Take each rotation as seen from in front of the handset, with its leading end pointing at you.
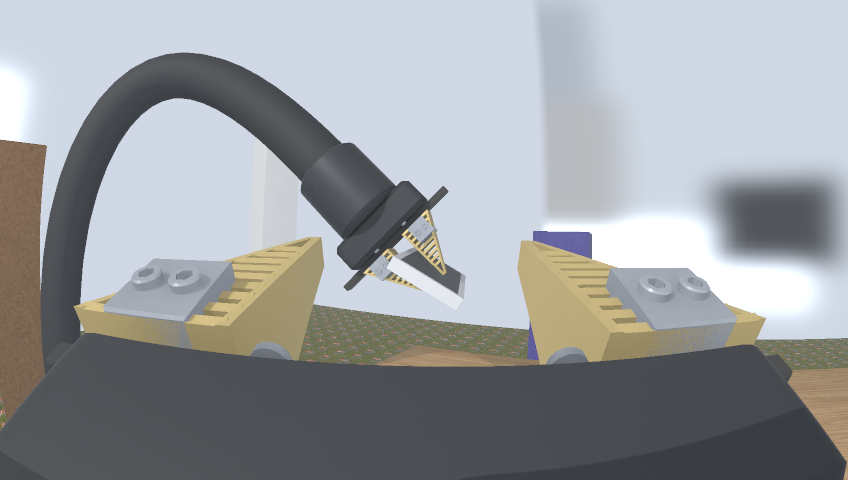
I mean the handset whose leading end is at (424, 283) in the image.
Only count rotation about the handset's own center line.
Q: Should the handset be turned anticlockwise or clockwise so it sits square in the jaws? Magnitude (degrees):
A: clockwise, 14 deg
